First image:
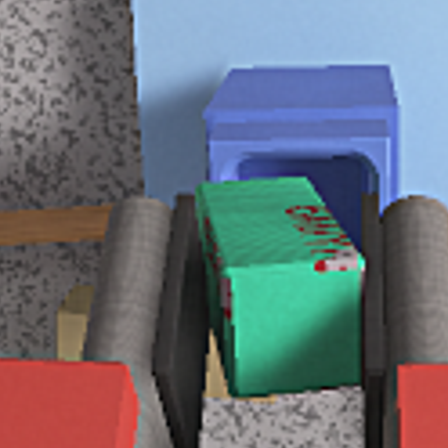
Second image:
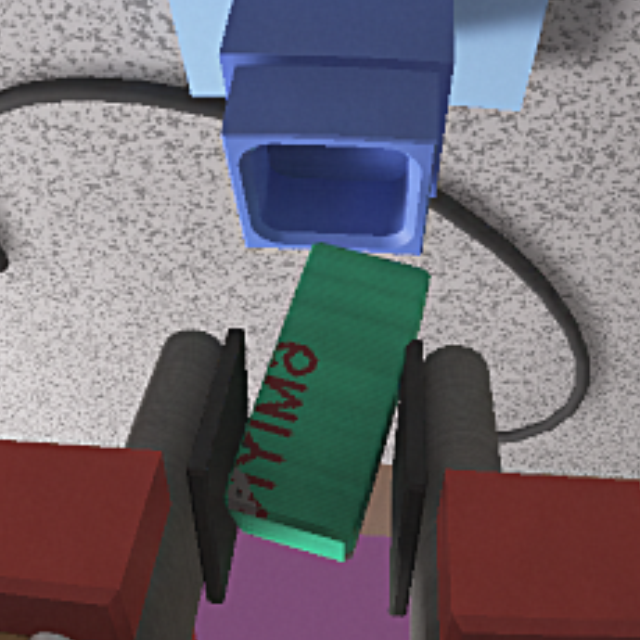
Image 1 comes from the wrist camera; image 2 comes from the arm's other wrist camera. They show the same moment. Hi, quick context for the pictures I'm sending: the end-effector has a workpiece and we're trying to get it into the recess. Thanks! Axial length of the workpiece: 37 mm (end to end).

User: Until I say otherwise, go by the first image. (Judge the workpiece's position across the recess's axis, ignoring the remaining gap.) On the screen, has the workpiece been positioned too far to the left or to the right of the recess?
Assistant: It has been positioned too far to the left.
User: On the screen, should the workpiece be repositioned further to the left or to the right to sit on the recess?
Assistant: It should be repositioned further to the right.
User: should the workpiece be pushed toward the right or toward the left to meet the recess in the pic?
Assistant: toward the right
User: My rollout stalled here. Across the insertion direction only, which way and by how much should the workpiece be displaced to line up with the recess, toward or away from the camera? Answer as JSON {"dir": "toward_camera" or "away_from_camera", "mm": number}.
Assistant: {"dir": "away_from_camera", "mm": 1.7}
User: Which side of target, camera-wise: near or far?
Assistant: Near.
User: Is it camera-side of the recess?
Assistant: Yes.
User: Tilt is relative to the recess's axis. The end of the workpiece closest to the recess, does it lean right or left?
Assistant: It leans left.
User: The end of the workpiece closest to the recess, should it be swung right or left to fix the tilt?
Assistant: It should be swung right.
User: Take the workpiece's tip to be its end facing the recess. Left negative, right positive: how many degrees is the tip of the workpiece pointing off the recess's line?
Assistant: -12.3°
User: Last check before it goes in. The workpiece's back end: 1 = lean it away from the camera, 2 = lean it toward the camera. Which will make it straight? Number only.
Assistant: 1
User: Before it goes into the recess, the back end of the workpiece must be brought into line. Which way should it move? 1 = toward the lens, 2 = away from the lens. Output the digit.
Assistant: 2
